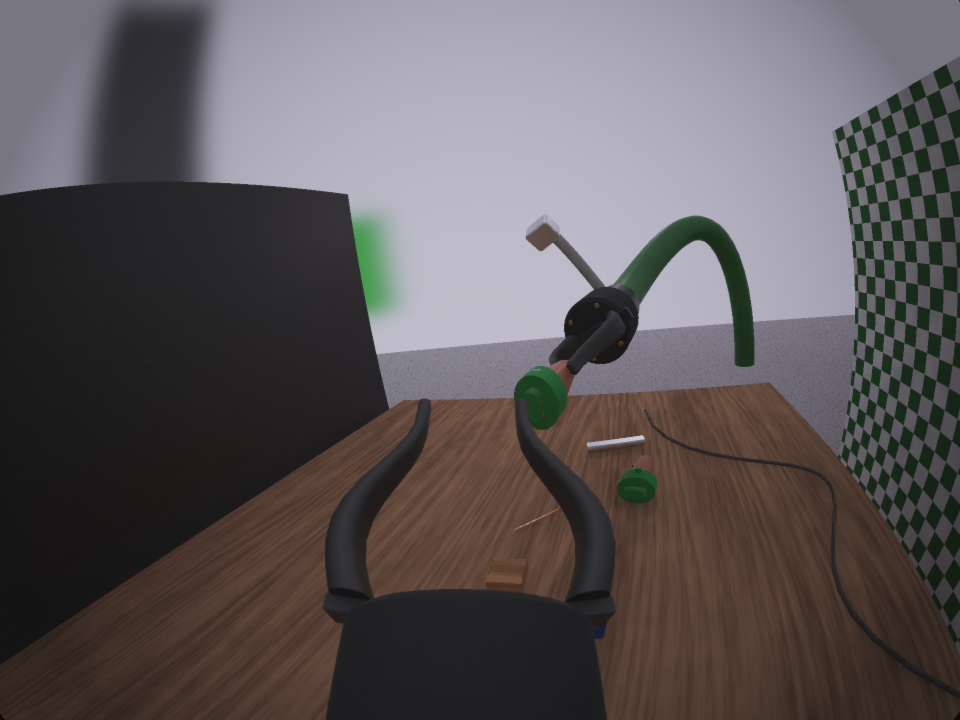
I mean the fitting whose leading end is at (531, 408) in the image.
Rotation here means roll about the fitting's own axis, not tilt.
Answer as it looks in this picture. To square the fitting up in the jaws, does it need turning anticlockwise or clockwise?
anticlockwise
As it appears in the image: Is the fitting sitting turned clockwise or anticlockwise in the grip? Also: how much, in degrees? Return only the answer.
27° clockwise
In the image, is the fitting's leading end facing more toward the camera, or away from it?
toward
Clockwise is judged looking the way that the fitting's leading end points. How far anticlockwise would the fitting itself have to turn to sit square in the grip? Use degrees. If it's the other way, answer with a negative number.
-27
